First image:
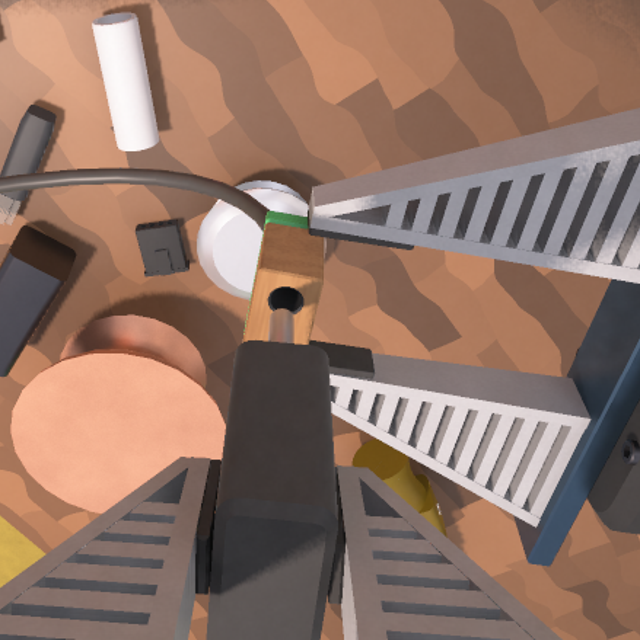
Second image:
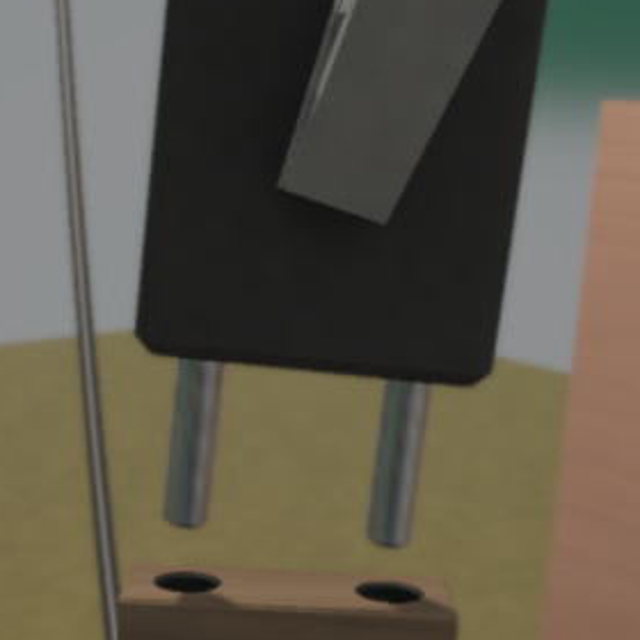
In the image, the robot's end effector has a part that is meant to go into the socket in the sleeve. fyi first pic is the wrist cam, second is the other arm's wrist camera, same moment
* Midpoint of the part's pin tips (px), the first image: [277, 362]
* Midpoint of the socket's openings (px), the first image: [276, 342]
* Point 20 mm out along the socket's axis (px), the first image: [269, 415]
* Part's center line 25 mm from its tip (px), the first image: [273, 453]
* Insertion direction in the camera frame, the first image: [0.12, -0.51, 0.85]
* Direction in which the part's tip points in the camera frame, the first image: [0.08, -0.44, 0.89]
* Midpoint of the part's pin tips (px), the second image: [286, 532]
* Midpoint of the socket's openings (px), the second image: [287, 586]
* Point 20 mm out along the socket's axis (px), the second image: [296, 376]
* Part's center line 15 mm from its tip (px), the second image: [305, 375]
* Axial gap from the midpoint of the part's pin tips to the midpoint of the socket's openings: 5 mm
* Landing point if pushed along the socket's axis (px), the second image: [284, 588]
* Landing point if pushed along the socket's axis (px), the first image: [278, 344]
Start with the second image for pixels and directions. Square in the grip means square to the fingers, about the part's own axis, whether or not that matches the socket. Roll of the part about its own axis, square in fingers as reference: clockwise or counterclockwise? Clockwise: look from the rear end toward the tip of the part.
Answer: Clockwise
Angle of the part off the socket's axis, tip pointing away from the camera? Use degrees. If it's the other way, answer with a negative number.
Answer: 1
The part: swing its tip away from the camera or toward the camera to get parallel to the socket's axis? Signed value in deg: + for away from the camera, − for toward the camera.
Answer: -1
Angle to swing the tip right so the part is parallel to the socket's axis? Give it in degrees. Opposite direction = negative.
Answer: 4
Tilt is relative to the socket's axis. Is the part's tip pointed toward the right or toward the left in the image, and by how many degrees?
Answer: Toward the left, 4°
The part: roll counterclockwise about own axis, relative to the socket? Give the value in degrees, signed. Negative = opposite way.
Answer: 5
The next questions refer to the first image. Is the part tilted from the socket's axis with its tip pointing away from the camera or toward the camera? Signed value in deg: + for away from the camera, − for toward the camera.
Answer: 4
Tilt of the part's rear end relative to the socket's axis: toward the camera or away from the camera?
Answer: Toward
